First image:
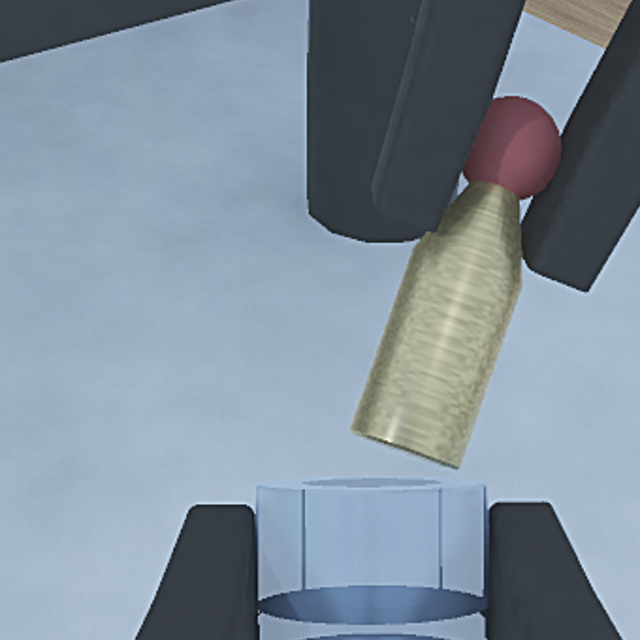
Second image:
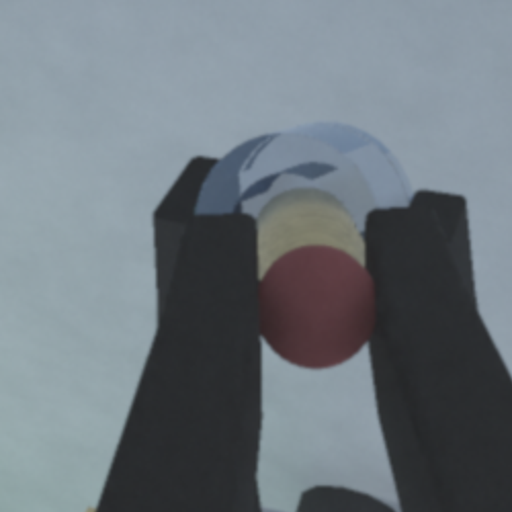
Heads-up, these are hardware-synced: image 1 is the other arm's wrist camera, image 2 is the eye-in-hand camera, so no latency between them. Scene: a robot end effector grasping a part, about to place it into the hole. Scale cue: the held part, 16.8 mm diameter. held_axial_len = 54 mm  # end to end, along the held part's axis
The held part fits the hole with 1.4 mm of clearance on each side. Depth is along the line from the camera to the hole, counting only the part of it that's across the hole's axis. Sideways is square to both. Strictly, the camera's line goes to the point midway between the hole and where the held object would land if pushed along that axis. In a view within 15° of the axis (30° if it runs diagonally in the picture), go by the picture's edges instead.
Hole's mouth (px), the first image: (371, 482)
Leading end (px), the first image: (403, 452)
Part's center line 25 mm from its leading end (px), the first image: (461, 286)
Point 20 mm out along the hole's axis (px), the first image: (370, 340)
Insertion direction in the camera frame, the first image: [0.01, 1.00, -0.01]
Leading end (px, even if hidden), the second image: (304, 238)
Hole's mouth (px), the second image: (286, 233)
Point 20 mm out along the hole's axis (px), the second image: (242, 256)
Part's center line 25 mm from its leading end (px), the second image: (310, 270)
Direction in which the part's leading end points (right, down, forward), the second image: [-0.06, -0.10, 0.99]
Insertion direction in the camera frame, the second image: [0.28, -0.10, 0.95]
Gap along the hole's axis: 4 mm
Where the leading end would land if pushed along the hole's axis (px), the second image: (313, 234)
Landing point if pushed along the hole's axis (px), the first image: (403, 482)
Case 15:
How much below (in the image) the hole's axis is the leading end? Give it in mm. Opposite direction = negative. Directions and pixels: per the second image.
2
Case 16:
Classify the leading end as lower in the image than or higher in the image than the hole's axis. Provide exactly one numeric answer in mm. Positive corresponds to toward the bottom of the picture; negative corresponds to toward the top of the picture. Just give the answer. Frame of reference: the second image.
2
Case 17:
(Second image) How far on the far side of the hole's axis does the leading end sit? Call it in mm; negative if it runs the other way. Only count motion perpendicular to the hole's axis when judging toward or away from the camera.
-4
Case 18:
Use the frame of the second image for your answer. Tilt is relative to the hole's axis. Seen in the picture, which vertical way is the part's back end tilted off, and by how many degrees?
Down, 10°
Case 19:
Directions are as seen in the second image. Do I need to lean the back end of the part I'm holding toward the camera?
No.
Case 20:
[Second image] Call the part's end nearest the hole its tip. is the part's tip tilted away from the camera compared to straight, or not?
yes
